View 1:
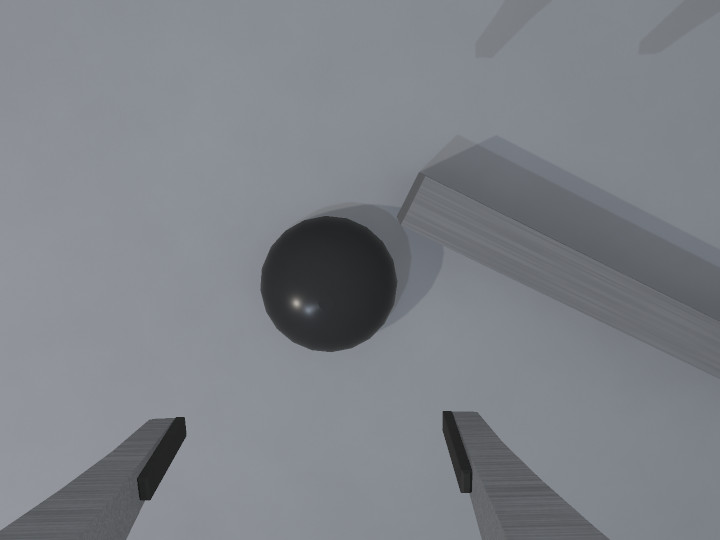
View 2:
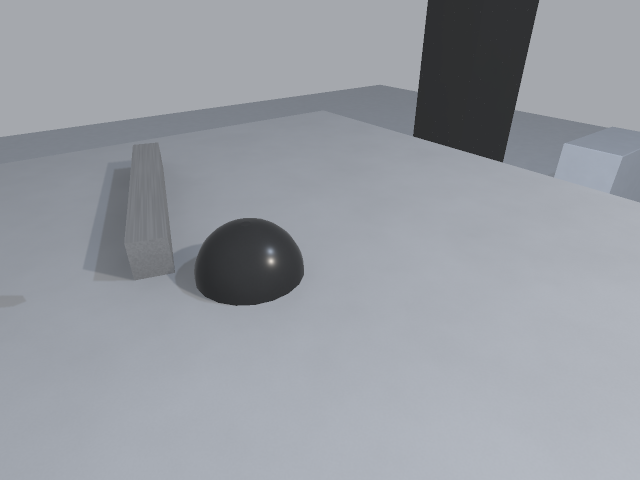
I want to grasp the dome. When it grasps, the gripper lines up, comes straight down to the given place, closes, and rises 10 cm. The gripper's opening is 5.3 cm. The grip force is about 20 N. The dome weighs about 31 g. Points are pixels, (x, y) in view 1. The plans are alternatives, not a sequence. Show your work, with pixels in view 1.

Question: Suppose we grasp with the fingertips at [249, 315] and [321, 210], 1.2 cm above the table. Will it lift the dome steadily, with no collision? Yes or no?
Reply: Way in: clear.
The fingers overlap it by 1.1 cm from their tips.
They meet a corner or a slope.
That's too steep for friction to hold.
Answer: No

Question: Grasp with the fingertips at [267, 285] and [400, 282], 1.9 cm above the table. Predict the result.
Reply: Way in: clear.
The fingers overlap it by 1.1 cm from their tips.
They meet a corner or a slope.
That's too steep for friction to hold.
Answer: It slips out of the fingers as they lift.
